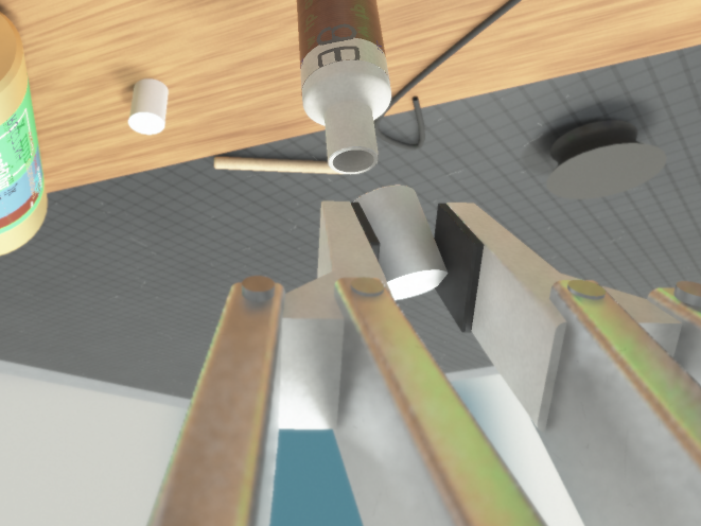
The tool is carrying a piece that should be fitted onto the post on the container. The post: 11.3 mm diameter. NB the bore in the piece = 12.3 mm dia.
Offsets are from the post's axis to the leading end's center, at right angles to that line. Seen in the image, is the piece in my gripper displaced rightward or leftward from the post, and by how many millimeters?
Rightward, 5 mm
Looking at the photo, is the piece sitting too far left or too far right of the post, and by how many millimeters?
Too far right, 5 mm
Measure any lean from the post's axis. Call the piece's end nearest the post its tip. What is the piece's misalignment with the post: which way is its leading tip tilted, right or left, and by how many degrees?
Left, 10.9 degrees
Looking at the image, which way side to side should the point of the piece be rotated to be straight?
Right
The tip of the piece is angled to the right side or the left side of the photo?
It is angled to the left side.
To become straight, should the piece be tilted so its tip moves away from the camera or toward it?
It should be tilted so its tip moves away from the camera.
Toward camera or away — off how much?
3 mm away from the camera.
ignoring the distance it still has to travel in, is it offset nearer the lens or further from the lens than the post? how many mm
further from the lens, 3 mm
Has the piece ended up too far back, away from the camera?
Yes
